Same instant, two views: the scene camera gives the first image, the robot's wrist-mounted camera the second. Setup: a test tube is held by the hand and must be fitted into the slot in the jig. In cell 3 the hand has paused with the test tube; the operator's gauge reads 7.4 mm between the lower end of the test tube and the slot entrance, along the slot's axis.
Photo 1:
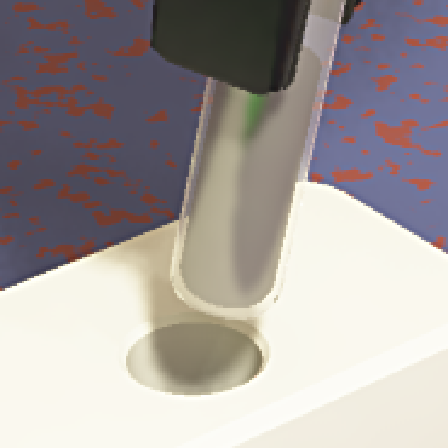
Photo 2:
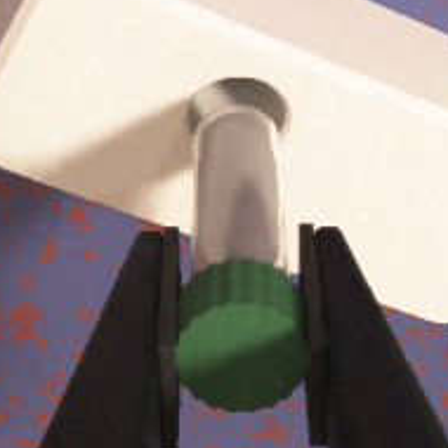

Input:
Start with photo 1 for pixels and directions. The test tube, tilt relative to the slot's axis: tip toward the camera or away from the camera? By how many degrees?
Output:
3° away
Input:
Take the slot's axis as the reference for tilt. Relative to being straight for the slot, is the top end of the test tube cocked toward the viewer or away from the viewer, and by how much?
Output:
Toward the viewer, 3°
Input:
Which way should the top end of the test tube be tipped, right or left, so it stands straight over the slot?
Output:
It should be tipped left.
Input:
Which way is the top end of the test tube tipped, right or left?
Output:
It's tipped right.
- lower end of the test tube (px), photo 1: (223, 289)
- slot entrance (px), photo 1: (193, 352)
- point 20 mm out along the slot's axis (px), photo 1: (190, 167)
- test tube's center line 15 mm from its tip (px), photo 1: (252, 154)
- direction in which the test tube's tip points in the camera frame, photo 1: [-0.18, 0.88, 0.45]
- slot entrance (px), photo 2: (236, 120)
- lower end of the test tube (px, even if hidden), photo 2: (236, 138)
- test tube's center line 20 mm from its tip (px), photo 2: (238, 222)
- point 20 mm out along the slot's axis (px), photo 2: (244, 223)
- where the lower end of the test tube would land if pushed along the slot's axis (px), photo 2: (233, 102)
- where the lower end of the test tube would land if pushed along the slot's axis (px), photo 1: (224, 357)
